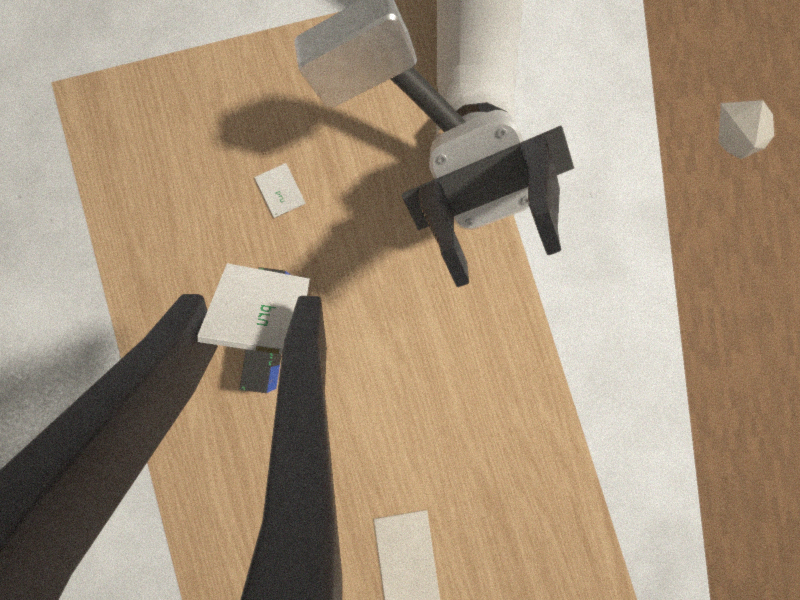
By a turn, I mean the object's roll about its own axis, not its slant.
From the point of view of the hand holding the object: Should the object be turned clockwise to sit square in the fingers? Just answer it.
No

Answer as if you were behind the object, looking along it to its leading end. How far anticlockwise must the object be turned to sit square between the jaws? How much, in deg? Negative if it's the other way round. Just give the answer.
16

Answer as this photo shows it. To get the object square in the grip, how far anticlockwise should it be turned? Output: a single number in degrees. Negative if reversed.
16

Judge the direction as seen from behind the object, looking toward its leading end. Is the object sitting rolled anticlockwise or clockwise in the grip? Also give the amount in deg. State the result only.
Clockwise, 16°
